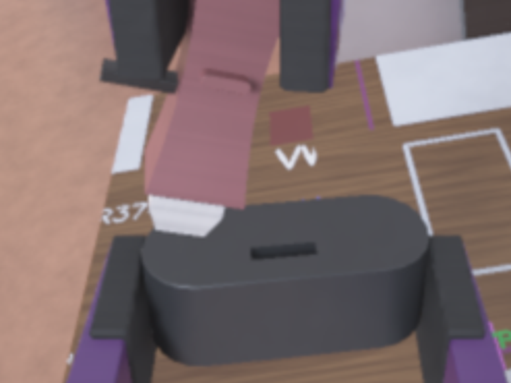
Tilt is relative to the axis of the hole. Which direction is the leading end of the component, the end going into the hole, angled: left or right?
left
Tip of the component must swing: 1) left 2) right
2
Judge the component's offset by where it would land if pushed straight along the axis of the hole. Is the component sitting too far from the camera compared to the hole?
No
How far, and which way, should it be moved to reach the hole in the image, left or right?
14.0 mm right
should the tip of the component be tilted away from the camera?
yes
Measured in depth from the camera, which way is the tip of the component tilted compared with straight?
Toward the camera
